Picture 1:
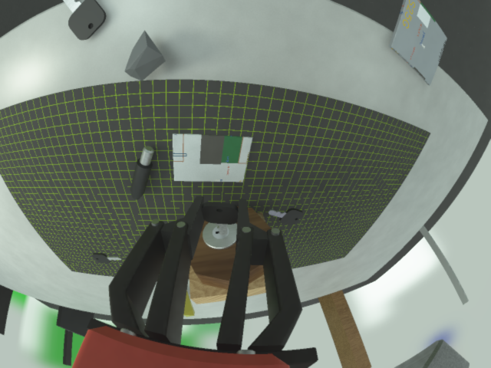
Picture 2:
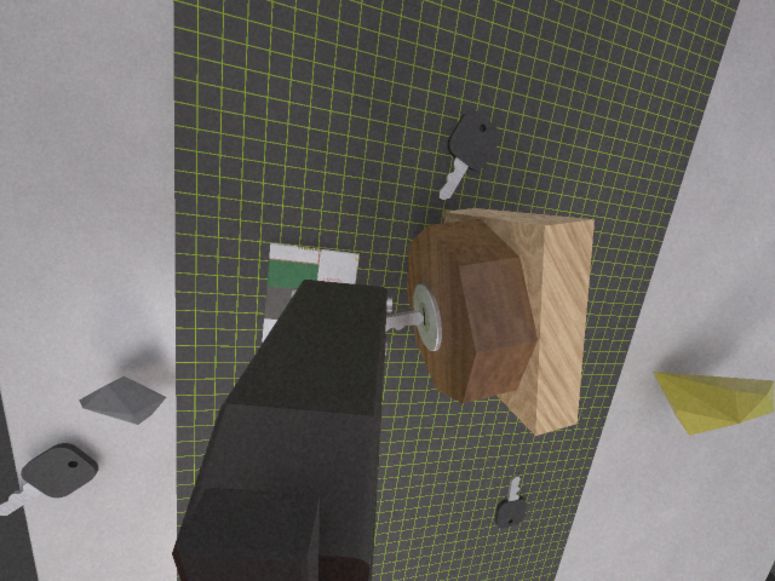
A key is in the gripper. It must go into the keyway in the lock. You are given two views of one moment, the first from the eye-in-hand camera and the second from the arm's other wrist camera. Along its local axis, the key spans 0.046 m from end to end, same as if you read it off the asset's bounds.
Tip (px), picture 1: (222, 234)
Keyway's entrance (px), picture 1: (220, 231)
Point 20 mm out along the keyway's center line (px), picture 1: (216, 217)
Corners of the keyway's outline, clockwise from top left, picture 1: (215, 231), (225, 229), (225, 232), (215, 234)
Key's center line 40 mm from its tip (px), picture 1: (219, 209)
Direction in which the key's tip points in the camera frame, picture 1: [-0.05, 0.62, 0.79]
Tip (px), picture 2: (422, 318)
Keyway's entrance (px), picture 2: (424, 317)
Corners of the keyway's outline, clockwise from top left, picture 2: (422, 307), (424, 309), (425, 326), (423, 324)
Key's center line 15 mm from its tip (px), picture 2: (392, 323)
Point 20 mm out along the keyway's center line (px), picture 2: (382, 324)
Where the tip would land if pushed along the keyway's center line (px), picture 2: (427, 317)
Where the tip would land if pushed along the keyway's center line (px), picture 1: (222, 235)

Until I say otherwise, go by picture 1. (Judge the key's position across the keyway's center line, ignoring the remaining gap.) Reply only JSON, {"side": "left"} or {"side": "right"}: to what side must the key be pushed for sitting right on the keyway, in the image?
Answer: {"side": "left"}

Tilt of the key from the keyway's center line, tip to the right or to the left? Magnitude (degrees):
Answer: Left, 4°

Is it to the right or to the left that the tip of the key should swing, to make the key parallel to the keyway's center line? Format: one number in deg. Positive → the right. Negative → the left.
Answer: +4

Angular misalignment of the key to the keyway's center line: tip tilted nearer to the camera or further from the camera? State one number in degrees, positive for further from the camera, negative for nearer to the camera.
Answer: +12

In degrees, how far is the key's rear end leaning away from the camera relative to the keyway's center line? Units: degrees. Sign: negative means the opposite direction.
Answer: -12

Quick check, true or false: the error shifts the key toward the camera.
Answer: True

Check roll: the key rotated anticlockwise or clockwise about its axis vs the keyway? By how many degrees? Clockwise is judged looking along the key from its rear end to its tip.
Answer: Hard to tell from this view: somewhere between 30° clockwise and 1° anticlockwise. I'd look again from closer, or from another side.

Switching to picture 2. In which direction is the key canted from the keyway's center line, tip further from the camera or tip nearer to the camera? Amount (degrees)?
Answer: Further, 12°
